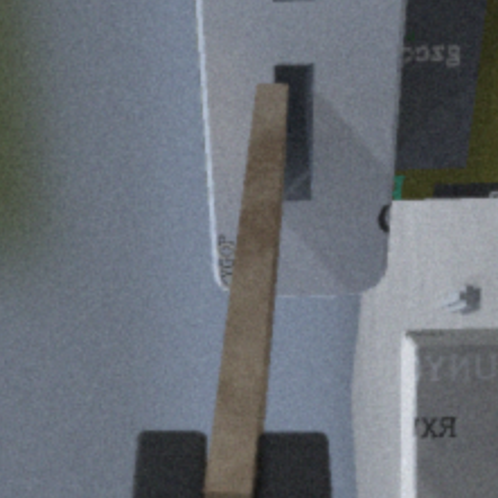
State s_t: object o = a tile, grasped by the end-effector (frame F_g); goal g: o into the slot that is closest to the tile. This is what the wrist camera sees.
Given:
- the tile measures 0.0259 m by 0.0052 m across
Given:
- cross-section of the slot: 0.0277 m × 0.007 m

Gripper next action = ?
Swing the tile's tail end 4° right, pivoting on its leading end. Turn it 3° counterclockwise, as seen from its tail end. Shift the tile 4.3 mm right and 2.1 mm away from the camera. Then push it straight in.
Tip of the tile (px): (270, 151)
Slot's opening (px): (293, 136)
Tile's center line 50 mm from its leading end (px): (250, 340)
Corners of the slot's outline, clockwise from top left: (273, 64), (314, 63), (312, 200), (275, 201)
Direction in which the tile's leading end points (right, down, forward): [0.08, -0.72, 0.69]
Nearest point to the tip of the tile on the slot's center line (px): (295, 160)
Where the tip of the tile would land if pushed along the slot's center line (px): (269, 127)
